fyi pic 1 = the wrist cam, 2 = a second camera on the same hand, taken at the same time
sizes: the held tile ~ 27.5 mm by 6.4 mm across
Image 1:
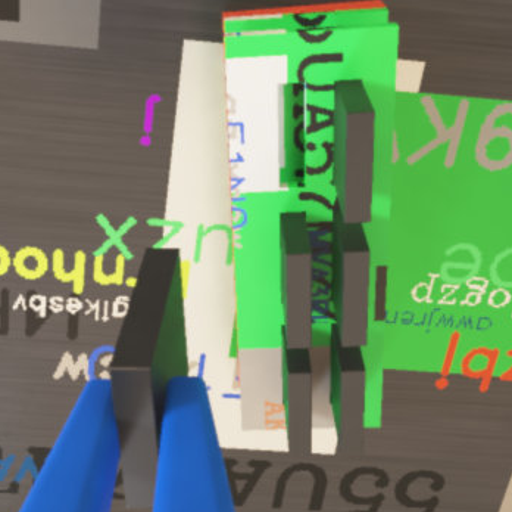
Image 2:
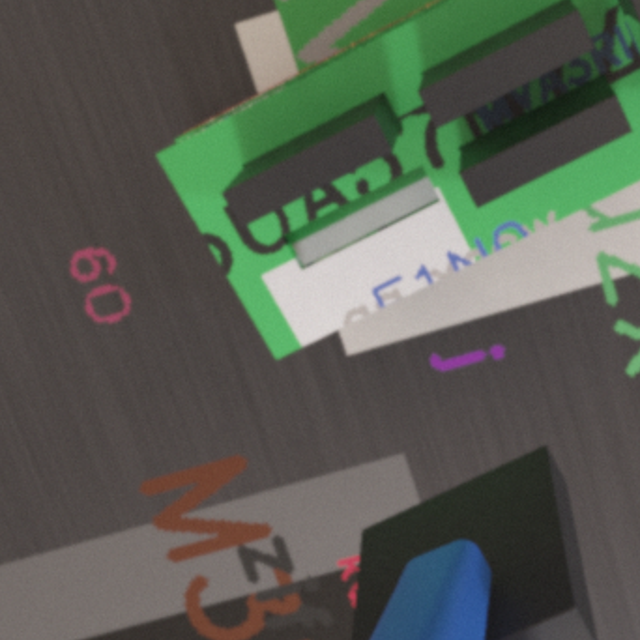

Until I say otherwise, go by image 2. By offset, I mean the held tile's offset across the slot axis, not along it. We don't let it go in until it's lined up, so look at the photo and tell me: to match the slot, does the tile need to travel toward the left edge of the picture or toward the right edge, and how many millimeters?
Toward the left edge, 22 mm
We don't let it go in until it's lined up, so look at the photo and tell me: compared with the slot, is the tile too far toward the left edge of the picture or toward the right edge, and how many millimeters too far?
Toward the right edge, 22 mm
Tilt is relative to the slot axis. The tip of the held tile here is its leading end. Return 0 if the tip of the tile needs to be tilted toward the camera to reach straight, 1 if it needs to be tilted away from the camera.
1
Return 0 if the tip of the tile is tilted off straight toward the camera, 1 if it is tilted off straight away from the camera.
0
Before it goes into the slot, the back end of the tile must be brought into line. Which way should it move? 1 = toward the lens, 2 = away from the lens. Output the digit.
1
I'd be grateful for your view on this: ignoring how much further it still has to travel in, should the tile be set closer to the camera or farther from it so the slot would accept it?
closer
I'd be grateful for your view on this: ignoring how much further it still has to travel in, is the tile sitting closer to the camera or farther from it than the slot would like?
farther
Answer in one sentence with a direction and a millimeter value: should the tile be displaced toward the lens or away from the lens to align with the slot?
It should be displaced 19 mm toward the lens.
